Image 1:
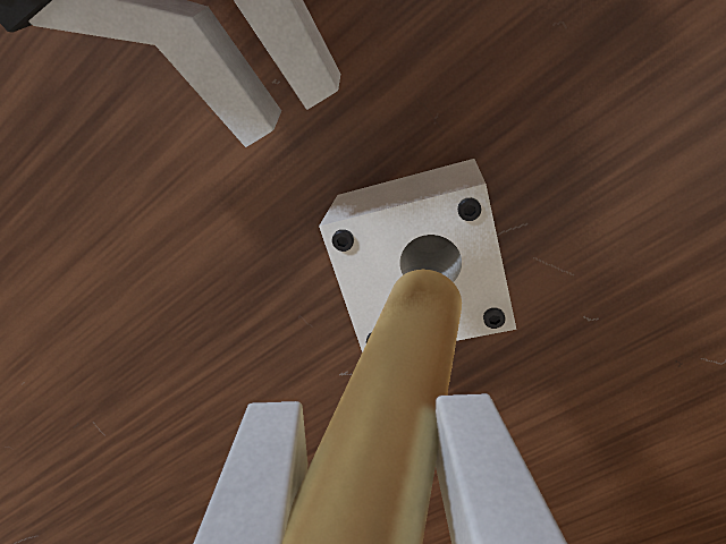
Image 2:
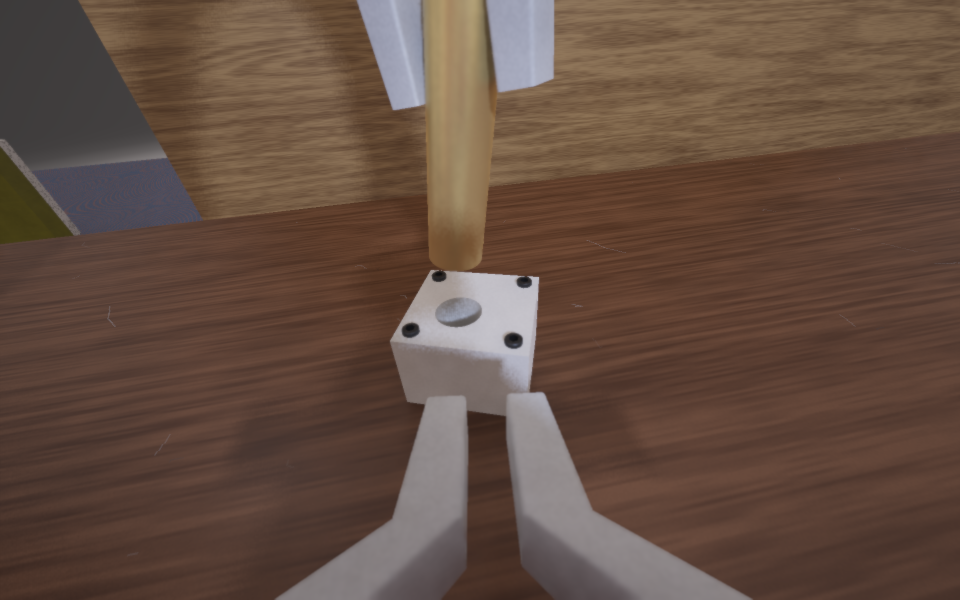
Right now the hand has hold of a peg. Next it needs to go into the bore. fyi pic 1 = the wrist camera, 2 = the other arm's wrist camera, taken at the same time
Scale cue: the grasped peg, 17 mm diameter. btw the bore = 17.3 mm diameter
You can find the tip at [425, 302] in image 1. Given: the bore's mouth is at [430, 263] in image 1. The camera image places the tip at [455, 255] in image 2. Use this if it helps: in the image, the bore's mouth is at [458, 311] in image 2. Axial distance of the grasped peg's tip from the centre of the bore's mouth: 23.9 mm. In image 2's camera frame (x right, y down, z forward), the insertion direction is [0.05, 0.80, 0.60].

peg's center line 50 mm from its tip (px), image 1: [377, 454]
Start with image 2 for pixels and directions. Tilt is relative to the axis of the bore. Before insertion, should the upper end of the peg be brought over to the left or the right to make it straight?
left
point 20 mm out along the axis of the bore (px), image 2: [453, 264]
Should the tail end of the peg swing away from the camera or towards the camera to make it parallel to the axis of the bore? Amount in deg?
away, 4 degrees
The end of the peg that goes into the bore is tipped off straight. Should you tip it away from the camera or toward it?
toward
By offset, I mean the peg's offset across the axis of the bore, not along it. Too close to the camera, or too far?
Too close.
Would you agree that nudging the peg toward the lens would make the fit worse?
Yes
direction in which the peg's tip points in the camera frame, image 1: [0.26, -0.39, 0.89]
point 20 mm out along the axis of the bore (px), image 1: [431, 295]
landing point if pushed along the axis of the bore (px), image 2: [461, 312]
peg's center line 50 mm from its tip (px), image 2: [461, 73]
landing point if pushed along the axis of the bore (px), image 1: [425, 263]
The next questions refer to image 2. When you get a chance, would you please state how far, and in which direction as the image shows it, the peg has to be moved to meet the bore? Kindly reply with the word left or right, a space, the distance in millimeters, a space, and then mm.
left 1.1 mm
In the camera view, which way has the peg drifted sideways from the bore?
To the right
